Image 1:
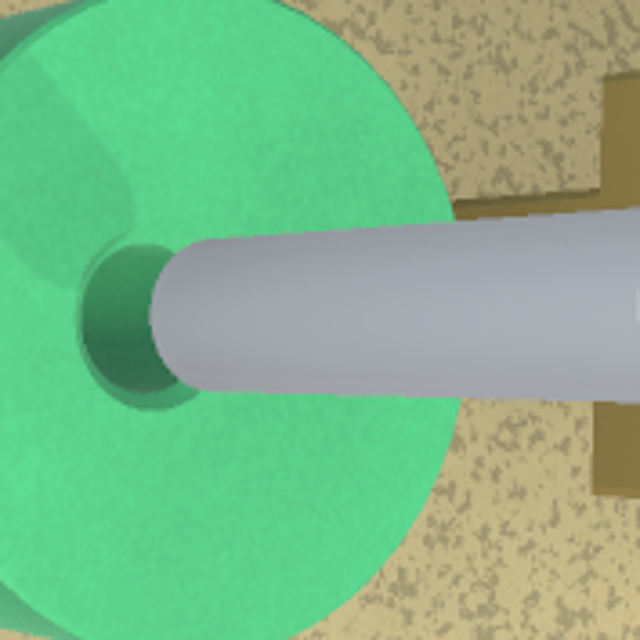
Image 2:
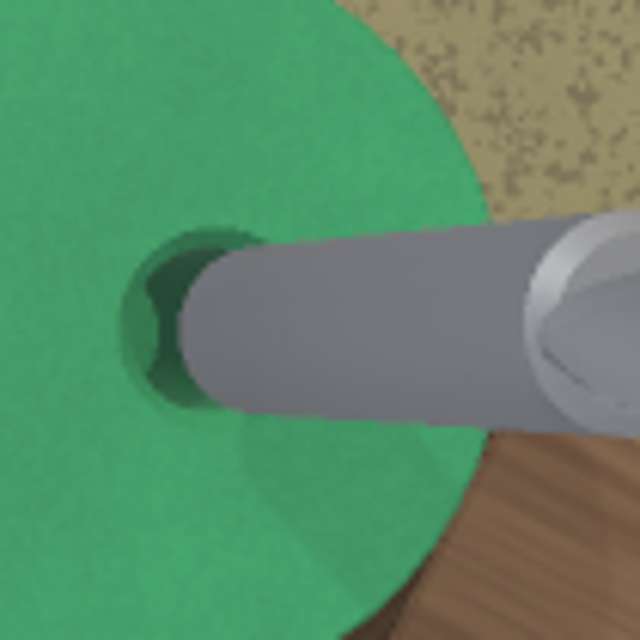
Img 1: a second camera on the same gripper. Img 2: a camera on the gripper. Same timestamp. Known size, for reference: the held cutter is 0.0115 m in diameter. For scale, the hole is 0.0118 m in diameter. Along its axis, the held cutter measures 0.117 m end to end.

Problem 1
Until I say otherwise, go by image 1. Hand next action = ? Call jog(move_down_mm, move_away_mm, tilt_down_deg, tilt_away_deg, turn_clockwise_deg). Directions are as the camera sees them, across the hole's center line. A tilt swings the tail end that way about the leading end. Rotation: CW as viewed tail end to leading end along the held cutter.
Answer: jog(0.1, 0.0, 0, 0, 0)
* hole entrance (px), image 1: (154, 318)
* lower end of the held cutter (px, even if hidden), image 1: (206, 315)
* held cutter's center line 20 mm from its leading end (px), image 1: (370, 311)
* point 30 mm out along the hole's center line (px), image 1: (395, 313)
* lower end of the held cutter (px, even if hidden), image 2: (254, 330)
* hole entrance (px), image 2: (216, 329)
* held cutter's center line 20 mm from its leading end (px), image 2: (374, 328)
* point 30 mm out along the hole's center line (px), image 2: (393, 325)
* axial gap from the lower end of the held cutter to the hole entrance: 7.2 mm
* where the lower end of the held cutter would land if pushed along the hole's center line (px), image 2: (216, 331)
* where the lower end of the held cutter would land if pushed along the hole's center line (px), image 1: (154, 316)
